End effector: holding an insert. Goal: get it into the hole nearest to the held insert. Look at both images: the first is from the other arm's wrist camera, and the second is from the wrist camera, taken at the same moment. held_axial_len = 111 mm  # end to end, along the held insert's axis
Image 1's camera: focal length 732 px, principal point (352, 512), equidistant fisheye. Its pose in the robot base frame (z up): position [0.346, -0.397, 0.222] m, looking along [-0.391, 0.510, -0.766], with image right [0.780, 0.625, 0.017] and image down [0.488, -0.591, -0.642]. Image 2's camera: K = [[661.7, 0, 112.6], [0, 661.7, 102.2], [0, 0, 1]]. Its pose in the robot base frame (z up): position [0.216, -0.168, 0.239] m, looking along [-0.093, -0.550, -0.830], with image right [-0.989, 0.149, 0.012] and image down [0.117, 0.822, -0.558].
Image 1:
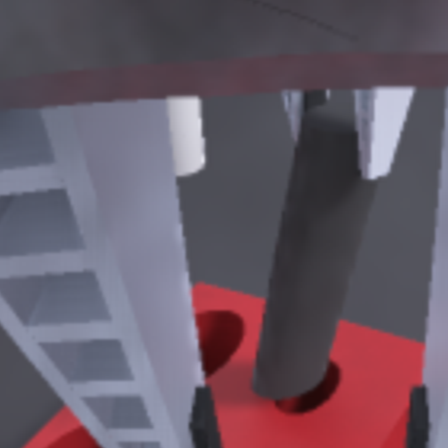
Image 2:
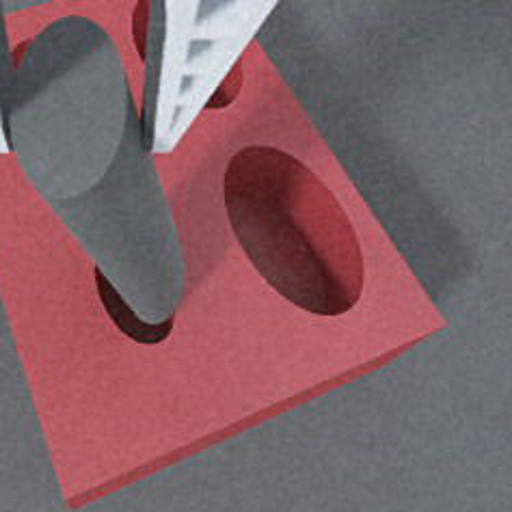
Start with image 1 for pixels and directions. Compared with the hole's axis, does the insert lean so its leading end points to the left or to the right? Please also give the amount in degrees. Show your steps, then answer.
Leading end at (289, 376)
50 mm back along its center line: (312, 275)
If it were straight, that would be at (283, 266)
The difference has a component of 28.3 px to the right
At about 2.9 px/mm, that's 28.3 / 2.9 = 9.8 mm
Its back end leans asin(9.8 / 50) = 11° that way, so its leading end points to the left
Answer: Left, 11°
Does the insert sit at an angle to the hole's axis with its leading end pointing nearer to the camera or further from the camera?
Further
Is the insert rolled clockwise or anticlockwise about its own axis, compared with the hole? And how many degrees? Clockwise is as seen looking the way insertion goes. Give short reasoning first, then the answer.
Across its leading end, its midline runs from (273, 361) to (305, 392)
Matched to the hole, that would run from (267, 365) to (311, 387)
So it's rolled about 22° clockwise
Answer: Clockwise, 22°
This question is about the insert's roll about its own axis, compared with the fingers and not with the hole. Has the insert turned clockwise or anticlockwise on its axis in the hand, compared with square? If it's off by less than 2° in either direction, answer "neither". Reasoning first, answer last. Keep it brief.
Across its leading end, its midline runs from (273, 361) to (305, 392)
Square in the fingers, that would run from (273, 361) to (304, 392)
So it's rolled about 1° anticlockwise
Answer: neither
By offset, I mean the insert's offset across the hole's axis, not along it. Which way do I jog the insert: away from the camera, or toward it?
toward
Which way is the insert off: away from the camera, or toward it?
away
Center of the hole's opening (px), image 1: (308, 385)
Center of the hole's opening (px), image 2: (134, 286)
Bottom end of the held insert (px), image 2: (152, 266)
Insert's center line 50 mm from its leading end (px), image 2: (126, 216)
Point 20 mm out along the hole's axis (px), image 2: (137, 263)
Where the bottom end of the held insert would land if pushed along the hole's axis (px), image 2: (151, 270)
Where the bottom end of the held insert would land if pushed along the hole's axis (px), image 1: (289, 384)
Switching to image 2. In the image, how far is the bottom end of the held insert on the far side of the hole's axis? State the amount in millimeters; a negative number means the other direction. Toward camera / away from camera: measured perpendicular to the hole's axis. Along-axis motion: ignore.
5.8
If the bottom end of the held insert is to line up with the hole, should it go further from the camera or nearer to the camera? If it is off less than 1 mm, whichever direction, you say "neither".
Nearer
